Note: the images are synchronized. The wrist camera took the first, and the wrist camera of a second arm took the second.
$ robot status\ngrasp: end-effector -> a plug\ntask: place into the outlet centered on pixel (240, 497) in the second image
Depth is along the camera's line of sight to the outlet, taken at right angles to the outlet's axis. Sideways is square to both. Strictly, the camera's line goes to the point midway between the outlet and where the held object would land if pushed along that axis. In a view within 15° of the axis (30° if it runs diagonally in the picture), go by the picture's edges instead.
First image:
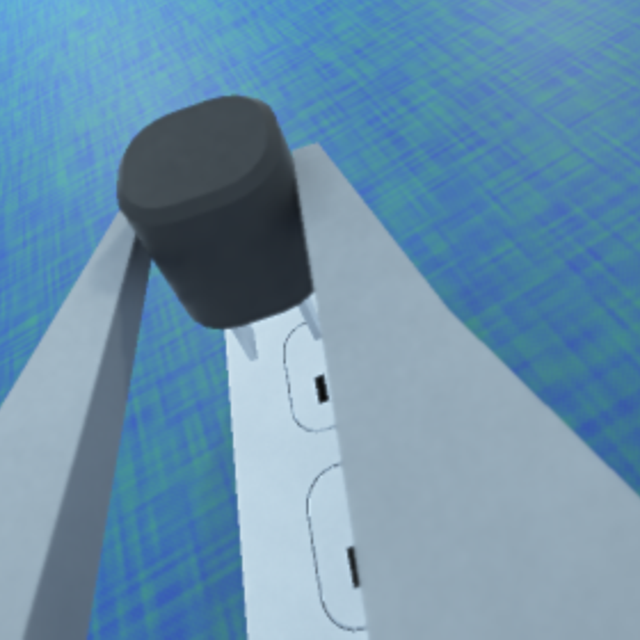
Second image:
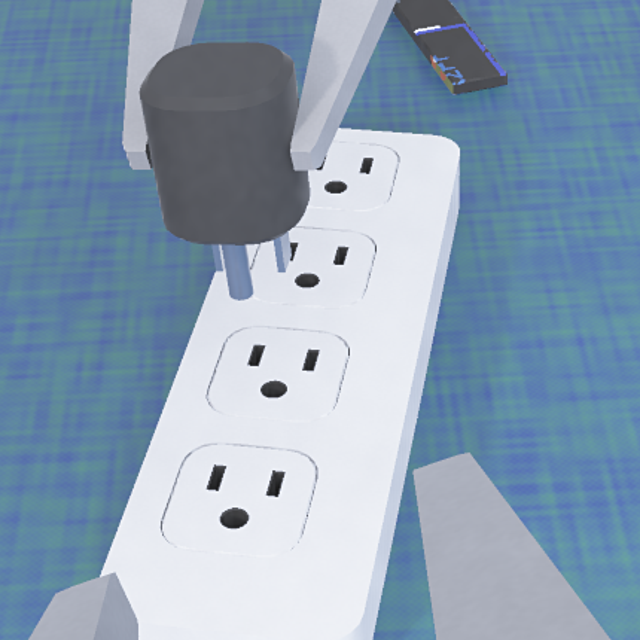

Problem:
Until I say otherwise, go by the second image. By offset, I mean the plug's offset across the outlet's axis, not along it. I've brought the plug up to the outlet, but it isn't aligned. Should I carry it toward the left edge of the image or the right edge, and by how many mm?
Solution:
The left edge, 6 mm

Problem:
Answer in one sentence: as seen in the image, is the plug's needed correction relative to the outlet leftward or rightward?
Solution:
Its needed correction is leftward.

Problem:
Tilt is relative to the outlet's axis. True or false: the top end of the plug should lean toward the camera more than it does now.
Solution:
True

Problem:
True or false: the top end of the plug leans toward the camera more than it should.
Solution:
False

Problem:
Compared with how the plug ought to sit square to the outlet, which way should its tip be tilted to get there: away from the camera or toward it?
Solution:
Away from the camera

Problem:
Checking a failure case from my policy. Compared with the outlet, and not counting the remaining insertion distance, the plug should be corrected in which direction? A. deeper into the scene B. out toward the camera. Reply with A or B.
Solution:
B

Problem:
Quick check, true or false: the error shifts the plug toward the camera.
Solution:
False

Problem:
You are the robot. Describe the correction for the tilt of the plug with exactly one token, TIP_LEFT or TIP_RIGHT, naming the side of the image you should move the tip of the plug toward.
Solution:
TIP_LEFT
